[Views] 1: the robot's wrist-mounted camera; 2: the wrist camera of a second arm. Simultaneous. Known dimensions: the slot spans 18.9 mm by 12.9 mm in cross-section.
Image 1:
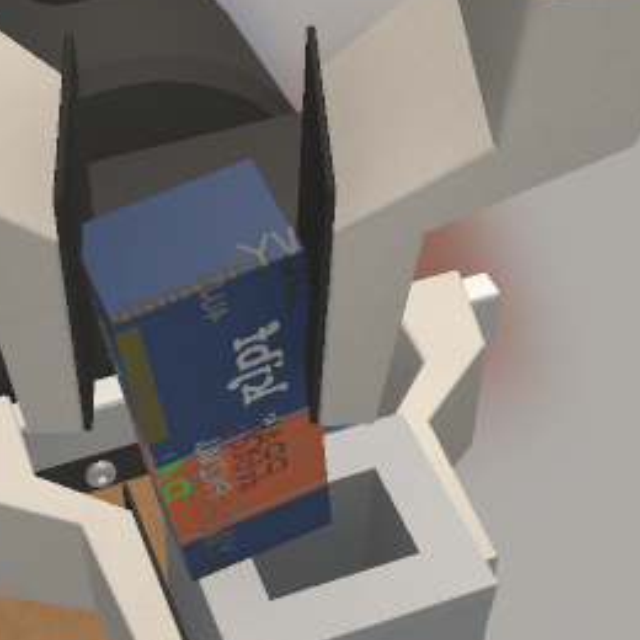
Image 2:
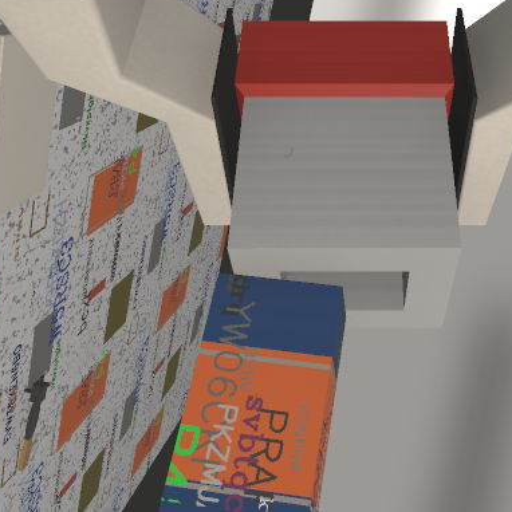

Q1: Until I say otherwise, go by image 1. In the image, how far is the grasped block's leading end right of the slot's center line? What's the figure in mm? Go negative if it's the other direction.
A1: -10
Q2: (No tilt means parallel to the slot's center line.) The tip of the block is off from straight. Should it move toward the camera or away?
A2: toward
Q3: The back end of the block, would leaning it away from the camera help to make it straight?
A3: Yes
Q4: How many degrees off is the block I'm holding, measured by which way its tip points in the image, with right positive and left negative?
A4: 5°
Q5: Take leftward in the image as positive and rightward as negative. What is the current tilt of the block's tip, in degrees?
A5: -5°
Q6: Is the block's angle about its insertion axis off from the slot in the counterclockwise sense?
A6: Yes.
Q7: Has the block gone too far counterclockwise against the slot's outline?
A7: Yes
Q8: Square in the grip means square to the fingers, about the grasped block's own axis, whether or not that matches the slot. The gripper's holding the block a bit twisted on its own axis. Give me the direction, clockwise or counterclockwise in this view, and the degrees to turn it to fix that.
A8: Clockwise, 20°
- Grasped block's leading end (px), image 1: [243, 511]
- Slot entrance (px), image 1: [324, 532]
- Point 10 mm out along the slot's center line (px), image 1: [328, 484]
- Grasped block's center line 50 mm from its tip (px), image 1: [188, 257]
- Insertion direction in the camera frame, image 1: [0.02, 0.66, 0.75]
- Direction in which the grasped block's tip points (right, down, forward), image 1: [0.13, 0.56, 0.82]
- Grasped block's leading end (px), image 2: [284, 294]
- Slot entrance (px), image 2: [344, 291]
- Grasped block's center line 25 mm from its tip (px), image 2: [248, 479]
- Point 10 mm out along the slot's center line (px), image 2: [344, 355]
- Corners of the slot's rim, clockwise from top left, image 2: [279, 271], [409, 271], [404, 310], [285, 310]
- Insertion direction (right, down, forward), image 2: [0.00, -0.79, 0.61]
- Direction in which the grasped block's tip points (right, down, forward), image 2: [0.14, -0.83, 0.54]
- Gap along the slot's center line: 3 mm
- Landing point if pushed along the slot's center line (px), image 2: [285, 278]
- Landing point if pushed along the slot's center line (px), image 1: [243, 524]
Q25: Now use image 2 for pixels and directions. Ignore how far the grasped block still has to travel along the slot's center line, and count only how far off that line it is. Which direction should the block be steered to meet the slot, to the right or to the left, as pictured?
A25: It should be steered to the right.
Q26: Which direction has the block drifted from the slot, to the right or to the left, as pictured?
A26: It has drifted to the left.
